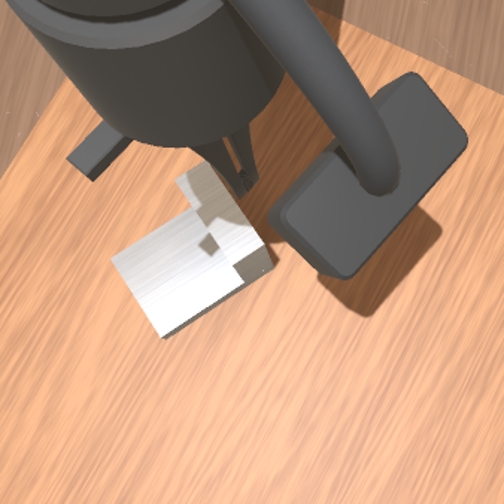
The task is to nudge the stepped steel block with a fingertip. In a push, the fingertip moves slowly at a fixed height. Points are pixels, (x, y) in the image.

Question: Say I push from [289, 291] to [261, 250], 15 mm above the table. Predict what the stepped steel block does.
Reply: It slides, and turns counterclockwise by about 10° (seen from above).

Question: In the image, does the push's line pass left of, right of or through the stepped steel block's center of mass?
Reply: Right of it

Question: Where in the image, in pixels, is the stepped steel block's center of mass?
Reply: [208, 245]

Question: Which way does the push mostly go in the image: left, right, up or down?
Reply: up
